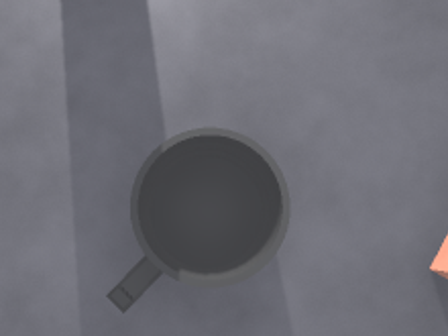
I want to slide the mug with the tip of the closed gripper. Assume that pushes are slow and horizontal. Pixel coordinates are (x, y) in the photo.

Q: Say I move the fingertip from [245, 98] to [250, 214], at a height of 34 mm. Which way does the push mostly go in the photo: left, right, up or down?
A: down

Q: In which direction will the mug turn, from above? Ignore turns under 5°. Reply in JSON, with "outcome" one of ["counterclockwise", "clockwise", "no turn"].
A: {"outcome": "clockwise"}
